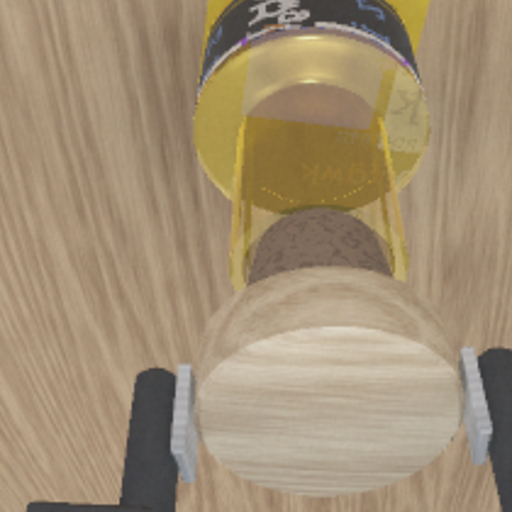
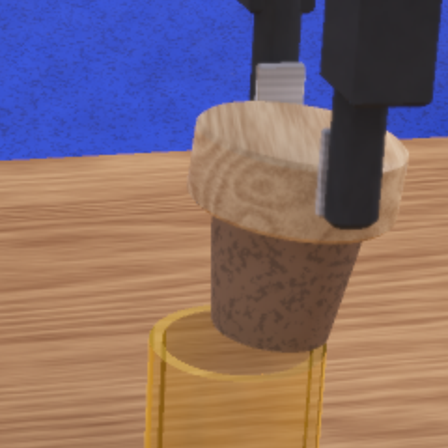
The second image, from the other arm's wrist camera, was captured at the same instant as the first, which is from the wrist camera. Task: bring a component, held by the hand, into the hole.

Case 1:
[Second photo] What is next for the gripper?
Tilt the component's back end 6° left, pivoting on its leading end. Move the component 6.0 mm left and 1.7 mm toward the camera. Then push it straight in.
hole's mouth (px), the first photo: (318,270)
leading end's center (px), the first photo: (318,258)
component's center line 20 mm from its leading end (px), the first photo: (323,334)
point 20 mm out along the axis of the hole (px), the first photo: (323,352)
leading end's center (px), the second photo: (270,326)
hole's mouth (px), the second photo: (237,340)
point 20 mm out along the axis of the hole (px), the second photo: (243,244)
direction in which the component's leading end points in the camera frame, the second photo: [-0.15, 0.95, 0.29]
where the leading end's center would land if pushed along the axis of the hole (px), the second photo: (269,339)
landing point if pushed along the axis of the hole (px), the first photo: (317,247)
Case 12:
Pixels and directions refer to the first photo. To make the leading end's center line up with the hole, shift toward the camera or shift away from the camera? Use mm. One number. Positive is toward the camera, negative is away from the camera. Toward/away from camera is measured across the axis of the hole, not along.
-6.2
